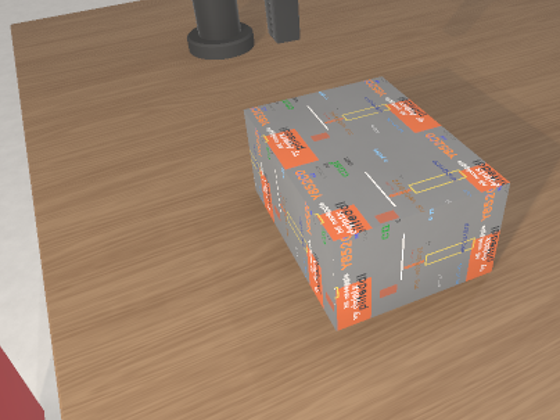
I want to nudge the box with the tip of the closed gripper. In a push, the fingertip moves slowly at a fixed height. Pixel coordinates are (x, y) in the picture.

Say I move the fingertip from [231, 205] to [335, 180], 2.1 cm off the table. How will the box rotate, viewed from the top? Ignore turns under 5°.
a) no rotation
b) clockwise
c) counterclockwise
b
